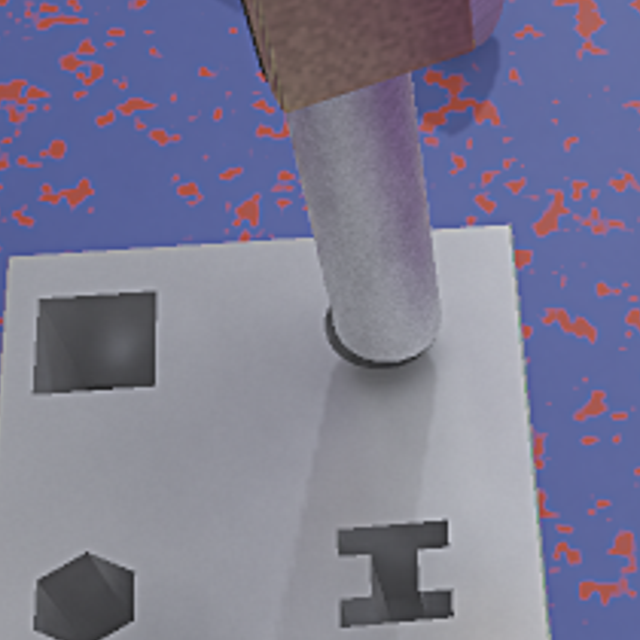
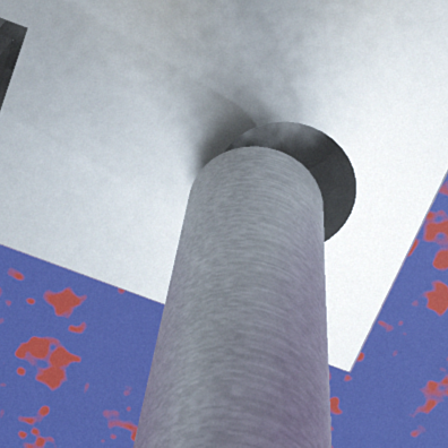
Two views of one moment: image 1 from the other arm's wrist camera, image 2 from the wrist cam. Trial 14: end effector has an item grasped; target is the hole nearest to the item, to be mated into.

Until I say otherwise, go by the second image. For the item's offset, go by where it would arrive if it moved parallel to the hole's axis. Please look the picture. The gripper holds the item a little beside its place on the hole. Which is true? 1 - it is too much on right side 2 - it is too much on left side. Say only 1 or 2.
2
